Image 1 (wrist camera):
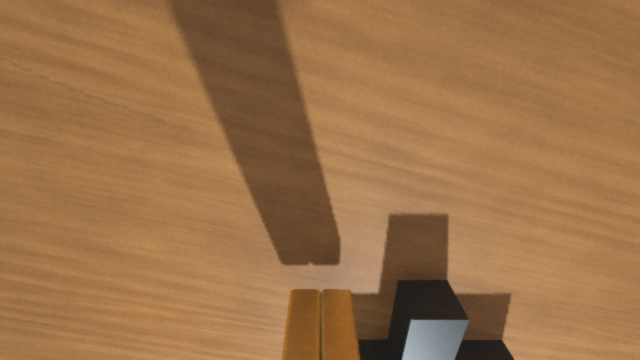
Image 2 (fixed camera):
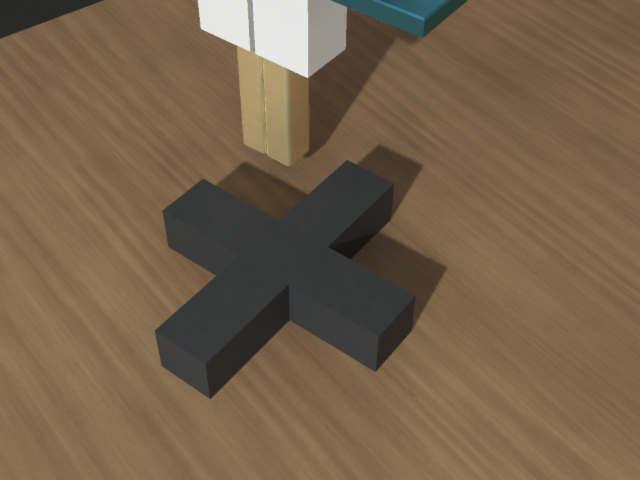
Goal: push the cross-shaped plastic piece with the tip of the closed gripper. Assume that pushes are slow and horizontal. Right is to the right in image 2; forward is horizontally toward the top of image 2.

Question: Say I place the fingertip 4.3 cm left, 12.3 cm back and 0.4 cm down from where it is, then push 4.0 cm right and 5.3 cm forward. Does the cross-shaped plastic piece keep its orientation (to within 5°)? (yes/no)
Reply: yes
